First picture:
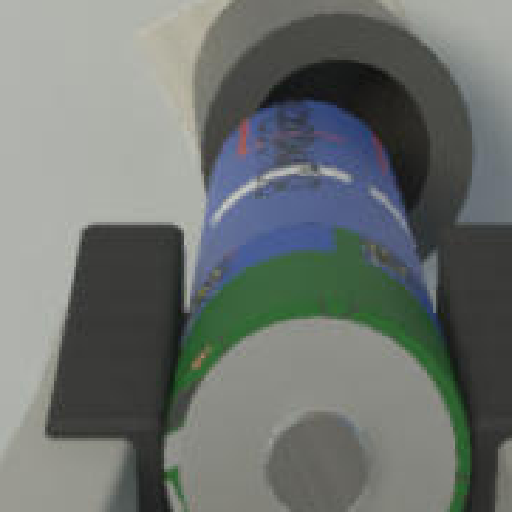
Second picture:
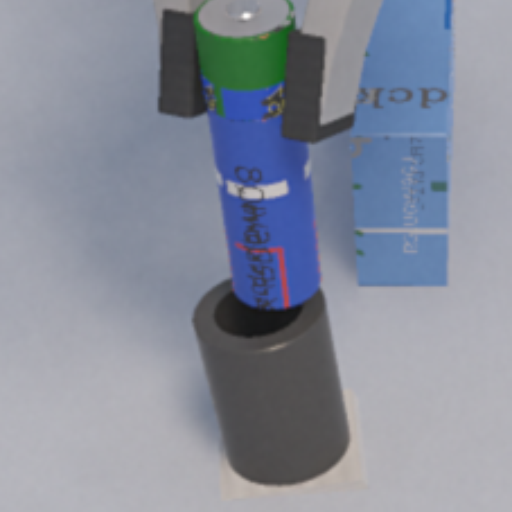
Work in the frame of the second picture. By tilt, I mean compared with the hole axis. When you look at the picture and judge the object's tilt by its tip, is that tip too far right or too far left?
The tip is too far left.
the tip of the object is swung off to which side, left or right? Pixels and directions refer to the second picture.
left
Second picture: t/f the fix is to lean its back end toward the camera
false
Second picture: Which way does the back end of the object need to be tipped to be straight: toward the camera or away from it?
The back end needs to be tipped away from the camera.
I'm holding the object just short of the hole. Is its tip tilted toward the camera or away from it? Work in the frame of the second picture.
Away from the camera.
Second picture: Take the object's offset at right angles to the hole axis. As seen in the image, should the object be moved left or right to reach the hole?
Left
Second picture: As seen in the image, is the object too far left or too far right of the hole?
Too far right
